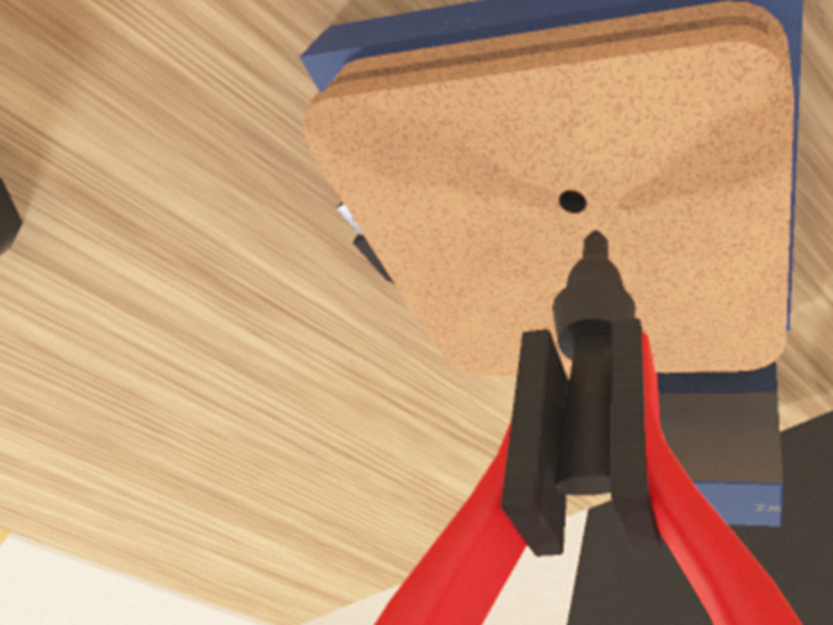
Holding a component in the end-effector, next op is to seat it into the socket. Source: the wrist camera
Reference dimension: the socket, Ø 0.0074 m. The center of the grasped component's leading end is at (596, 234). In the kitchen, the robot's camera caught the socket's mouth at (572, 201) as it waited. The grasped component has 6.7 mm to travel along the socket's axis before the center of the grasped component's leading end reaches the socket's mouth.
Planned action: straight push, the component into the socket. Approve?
No. Swing the component's rear end 7° left and 3° to the far side, pivoting on its leading end. Shift the component 7.6 mm left and 2.5 mm to the near side. Then slide it straight in.
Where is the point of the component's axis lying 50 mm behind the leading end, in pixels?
(591, 394)
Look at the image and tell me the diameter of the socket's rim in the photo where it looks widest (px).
29 px
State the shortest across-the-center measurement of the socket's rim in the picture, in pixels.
23 px
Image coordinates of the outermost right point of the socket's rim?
(586, 205)
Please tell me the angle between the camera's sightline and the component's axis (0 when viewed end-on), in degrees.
39°
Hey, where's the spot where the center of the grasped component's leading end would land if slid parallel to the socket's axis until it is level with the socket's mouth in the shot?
(599, 217)
